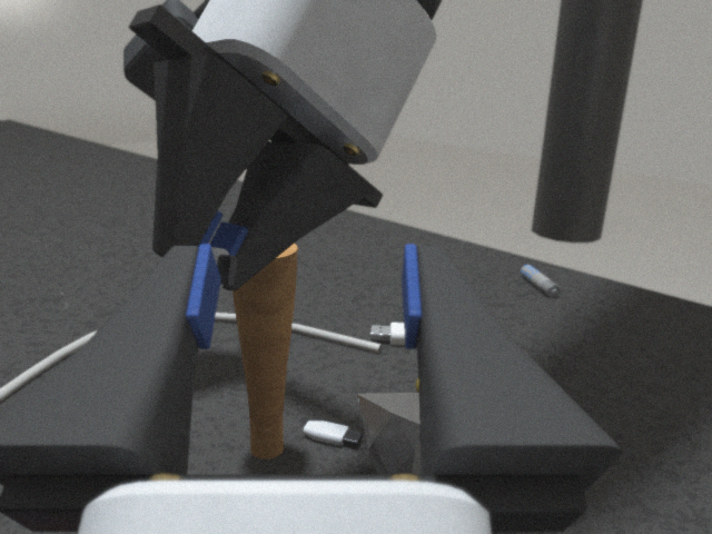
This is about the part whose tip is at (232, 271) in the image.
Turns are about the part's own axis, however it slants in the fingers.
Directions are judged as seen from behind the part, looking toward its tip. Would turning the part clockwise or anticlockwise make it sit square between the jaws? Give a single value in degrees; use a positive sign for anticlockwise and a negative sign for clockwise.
+19
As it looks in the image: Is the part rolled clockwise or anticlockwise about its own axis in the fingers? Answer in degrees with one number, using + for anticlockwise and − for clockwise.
+19
